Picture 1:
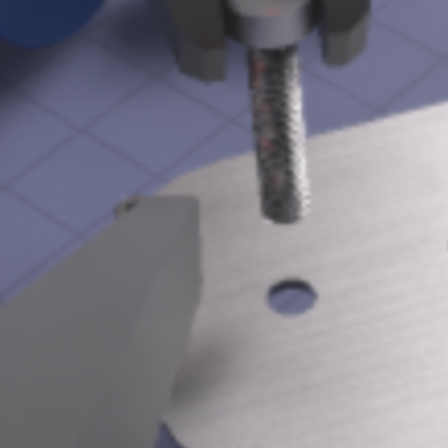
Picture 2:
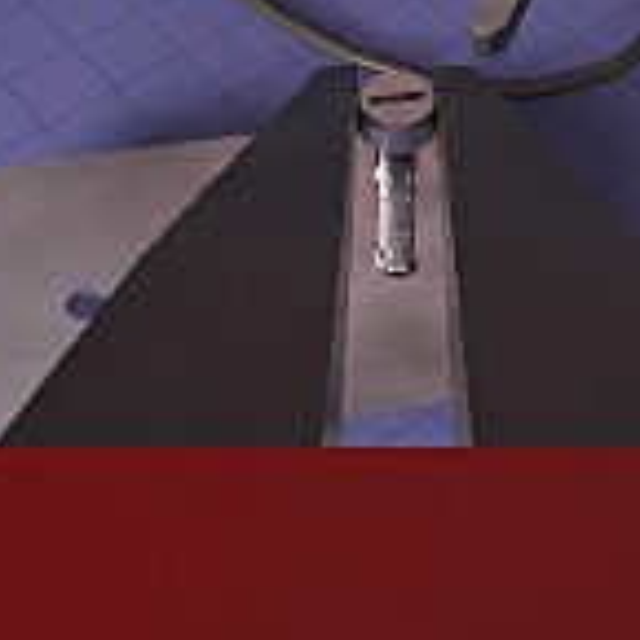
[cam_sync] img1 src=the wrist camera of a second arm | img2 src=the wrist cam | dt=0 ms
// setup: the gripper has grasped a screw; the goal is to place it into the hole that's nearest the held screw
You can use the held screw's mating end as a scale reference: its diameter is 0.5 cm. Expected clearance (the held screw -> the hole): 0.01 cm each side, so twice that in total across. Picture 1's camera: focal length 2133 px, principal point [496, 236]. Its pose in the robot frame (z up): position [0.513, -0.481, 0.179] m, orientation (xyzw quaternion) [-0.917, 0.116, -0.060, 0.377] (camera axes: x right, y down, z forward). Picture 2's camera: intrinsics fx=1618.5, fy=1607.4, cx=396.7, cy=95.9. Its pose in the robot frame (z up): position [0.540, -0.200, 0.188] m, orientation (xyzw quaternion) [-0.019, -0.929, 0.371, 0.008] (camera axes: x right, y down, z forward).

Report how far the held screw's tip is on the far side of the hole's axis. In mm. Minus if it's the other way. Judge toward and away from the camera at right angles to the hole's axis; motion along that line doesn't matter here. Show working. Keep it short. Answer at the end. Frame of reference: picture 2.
Picture 2: tip at [395, 258], hole at [398, 261]
Picture 1: tip at [284, 209], hole at [291, 297]
Let g be the gap along the axis, d the offset away from picture 2's camera, and s the offset to the right in picture 2
s ≈ -0.4 mm
In picture 2 it looks 0.4 mm out along the axis: 0.61 g + 0.79 d = 0.4
In picture 1 it looks 9.0 mm out along the axis: 0.69 g - 0.72 d - 0.08 s = 9.0
Solving: g = 7.5 mm, d = -5.3 mm
So: -5.3
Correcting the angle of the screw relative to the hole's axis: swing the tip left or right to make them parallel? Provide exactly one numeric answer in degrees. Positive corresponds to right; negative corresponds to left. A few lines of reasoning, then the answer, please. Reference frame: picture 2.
Tip at [395, 258]
20 mm back along its center line: [396, 154]
If it were straight, that would be at [395, 154]
The difference has a component of 1.4 px right
At about 8.52 px/mm, that's 1.4 / 8.52 = 0.2 mm
Its upper end leans asin(0.2 / 20) = 1° that way, so its tip points left
So: 1
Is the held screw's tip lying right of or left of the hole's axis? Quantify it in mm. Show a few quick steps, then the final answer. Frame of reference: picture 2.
Tip at [395, 258], hole at [398, 261]
Gap along the axis ≈ 7.5 mm
Pushed straight in, it lands at [395, 293]
Its miss has a component of 3.3 px left
Scale that way ≈ 7.64 px/mm
Offset = 3.3 / 7.64 = 0.4 mm
So: 0.4 mm left
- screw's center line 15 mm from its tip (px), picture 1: [275, 99]
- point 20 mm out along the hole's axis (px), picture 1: [282, 155]
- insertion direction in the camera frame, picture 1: [-0.02, 0.71, 0.71]
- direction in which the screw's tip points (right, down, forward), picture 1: [-0.01, 0.71, 0.71]
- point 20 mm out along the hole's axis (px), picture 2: [398, 162]
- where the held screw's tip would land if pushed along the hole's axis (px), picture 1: [287, 260]
